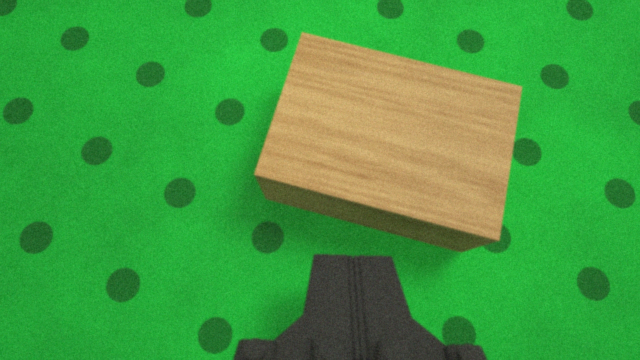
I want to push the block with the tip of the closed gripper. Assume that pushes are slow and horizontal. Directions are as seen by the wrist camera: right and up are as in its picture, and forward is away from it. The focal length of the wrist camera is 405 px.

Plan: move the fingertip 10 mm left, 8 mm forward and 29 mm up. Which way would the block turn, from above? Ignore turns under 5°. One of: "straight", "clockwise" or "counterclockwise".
clockwise

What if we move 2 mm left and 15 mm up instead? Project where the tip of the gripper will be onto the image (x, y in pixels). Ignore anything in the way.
(343, 224)

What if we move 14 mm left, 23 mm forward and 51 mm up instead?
(303, 108)

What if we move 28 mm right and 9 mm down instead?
(450, 313)
